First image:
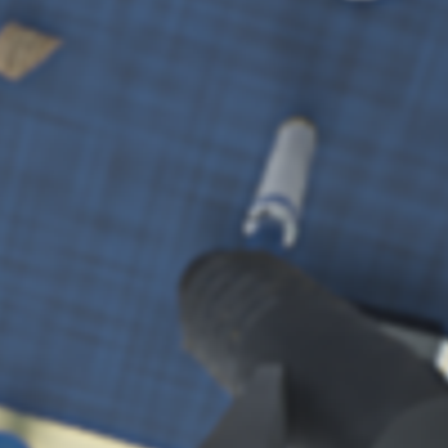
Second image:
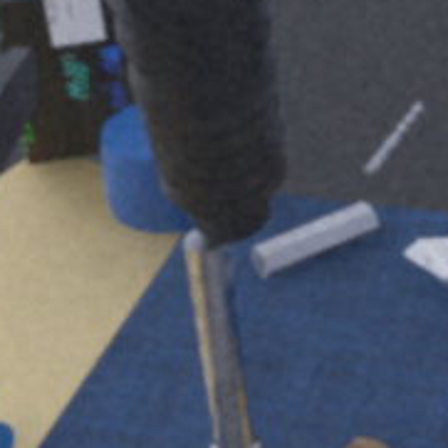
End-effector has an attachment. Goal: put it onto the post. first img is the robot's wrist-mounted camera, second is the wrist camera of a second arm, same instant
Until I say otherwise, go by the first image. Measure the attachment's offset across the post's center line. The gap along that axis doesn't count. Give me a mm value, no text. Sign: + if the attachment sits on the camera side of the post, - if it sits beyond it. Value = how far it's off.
2.4

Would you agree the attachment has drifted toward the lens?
Yes

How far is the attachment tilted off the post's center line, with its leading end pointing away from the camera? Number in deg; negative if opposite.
10

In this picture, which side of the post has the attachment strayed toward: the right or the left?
It has strayed toward the left.

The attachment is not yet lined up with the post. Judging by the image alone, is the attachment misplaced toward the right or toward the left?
Toward the left

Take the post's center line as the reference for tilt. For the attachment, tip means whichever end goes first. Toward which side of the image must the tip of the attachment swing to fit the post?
Right

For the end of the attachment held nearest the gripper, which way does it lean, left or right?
right
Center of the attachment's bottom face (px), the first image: (216, 290)
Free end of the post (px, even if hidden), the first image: (247, 308)
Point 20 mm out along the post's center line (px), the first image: (234, 352)
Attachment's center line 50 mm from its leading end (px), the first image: (339, 392)
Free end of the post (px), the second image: (205, 239)
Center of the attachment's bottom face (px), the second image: (230, 207)
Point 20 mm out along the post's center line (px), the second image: (190, 133)
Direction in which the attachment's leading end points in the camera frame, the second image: [0.06, 0.62, 0.79]
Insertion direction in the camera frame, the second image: [0.08, 0.89, 0.45]
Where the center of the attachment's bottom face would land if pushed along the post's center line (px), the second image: (232, 222)
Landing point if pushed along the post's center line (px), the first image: (218, 284)
